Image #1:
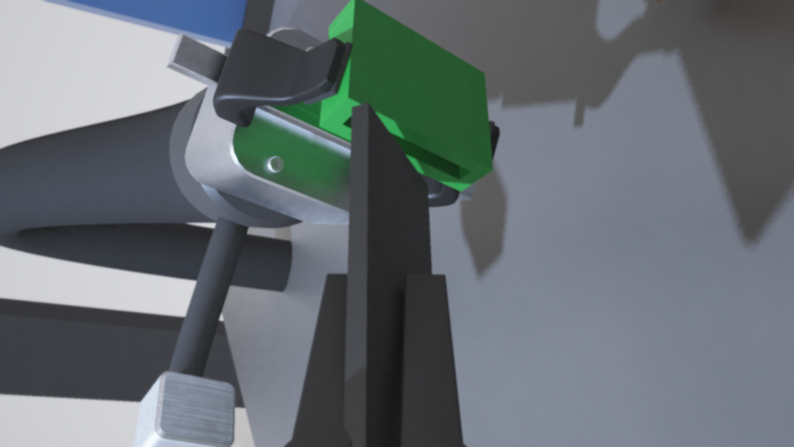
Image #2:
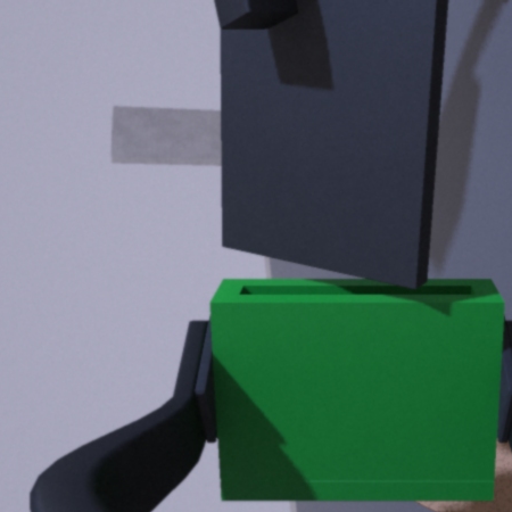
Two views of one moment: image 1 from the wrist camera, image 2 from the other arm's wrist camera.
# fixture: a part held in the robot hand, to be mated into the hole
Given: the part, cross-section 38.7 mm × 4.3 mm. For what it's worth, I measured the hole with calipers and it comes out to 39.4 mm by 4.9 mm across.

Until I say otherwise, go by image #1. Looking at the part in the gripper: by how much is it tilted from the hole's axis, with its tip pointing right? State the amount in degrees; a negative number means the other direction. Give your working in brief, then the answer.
Tip at (393, 149)
50 mm back along its center line: (396, 339)
If it were straight, that would be at (390, 336)
The difference has a component of 6.4 px right
At about 4.69 px/mm, that's 6.4 / 4.69 = 1.4 mm
Its back end leans asin(1.4 / 50) = 2° that way, so its tip points left
So: -2
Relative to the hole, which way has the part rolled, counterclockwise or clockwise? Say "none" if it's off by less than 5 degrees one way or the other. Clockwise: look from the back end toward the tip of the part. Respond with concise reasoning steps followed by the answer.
Across its tip, its midline runs from (385, 151) to (401, 147)
Matched to the hole, that would run from (388, 153) to (398, 145)
So it's rolled about 30° clockwise
So: clockwise
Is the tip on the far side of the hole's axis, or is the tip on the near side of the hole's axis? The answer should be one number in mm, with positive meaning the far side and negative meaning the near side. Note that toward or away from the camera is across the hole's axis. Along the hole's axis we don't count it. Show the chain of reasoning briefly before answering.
Image #1: tip at (393, 149), hole at (410, 149)
Image #2: tip at (318, 264), hole at (357, 289)
Let g be the gap along the axis, d the offset away from image #1's camera, and s the offset to the right in image #1
s ≈ -4.3 mm
In image #1 it looks 0.0 mm out along the axis: 0.79 g + 0.62 d + 0.01 s = 0.0
In image #2 it looks 4.4 mm out along the axis: 0.95 g - 0.25 d + 0.18 s = 4.4
Solving: g = 4.1 mm, d = -5.1 mm
So: -5.1
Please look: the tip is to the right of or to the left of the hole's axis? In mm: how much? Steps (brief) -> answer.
Tip at (393, 149), hole at (410, 149)
Gap along the axis ≈ 4.1 mm
Pushed straight in, it lands at (393, 136)
Its miss has a component of 16.6 px left
Scale that way ≈ 3.84 px/mm
Offset = 16.6 / 3.84 = 4.3 mm
So: 4.3 mm left
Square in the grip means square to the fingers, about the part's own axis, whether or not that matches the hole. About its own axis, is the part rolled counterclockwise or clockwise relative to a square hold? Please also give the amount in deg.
21 degrees counterclockwise
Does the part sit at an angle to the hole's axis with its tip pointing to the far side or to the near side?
near side
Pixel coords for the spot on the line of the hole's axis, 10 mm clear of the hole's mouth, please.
(410, 180)
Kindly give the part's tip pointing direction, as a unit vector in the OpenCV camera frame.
[-0.01, -0.87, 0.50]
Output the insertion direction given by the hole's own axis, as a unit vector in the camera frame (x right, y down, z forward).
[0.01, -0.85, 0.53]
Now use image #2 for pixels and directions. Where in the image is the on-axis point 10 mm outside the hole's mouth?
(357, 232)
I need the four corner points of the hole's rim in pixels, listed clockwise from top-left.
(243, 285), (471, 285), (475, 294), (239, 294)
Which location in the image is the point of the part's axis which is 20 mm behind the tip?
(322, 146)
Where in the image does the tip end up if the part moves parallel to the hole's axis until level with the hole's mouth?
(319, 287)
